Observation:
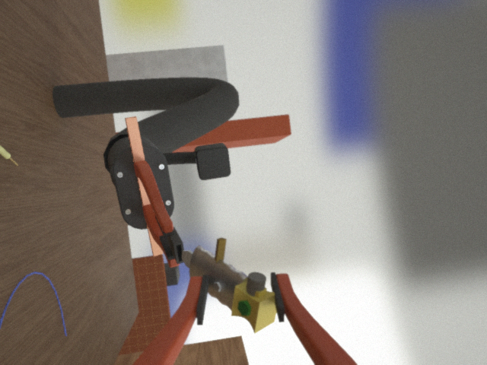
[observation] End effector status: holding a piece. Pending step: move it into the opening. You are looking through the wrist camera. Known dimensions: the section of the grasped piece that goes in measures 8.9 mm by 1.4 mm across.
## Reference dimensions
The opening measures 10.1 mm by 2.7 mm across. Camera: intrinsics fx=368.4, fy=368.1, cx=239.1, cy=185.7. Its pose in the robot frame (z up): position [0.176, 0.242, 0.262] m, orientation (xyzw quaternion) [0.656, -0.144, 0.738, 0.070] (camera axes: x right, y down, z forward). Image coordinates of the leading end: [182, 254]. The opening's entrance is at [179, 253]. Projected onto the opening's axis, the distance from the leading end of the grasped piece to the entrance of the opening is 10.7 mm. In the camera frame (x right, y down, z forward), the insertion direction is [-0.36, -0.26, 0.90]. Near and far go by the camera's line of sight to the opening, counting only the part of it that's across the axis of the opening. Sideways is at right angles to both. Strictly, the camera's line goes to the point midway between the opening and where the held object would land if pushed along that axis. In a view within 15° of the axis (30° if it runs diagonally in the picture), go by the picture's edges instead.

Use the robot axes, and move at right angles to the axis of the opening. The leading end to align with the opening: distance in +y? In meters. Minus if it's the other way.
-0.004
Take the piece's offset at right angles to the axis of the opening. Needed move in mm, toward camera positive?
-4 mm
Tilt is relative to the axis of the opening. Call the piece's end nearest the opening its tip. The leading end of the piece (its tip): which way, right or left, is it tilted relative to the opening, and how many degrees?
Left, 20°
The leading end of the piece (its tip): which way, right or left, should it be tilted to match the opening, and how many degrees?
Right, 20°
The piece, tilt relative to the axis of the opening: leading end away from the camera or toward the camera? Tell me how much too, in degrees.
15 degrees toward
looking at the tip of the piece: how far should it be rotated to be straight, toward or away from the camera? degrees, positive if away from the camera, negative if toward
+15°
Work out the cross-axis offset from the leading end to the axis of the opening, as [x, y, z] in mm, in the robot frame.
[0.1, -4.3, 0.3]
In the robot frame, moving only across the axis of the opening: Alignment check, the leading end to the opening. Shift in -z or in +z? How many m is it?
0.000 m
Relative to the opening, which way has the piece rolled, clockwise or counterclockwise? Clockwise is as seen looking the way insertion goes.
clockwise
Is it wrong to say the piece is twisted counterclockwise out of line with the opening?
Yes
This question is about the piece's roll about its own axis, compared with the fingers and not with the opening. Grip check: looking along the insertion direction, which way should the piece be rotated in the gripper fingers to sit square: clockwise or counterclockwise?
Counterclockwise
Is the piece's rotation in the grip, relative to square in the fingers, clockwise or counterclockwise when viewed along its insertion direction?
Clockwise
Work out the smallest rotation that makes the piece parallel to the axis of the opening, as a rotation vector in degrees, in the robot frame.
[-2, -24, -8]
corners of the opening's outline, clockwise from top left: [176, 245], [180, 244], [183, 260], [179, 261]
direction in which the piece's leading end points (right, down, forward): [-0.70, -0.29, 0.65]
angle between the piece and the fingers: 46 degrees
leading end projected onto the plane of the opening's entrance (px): [178, 246]
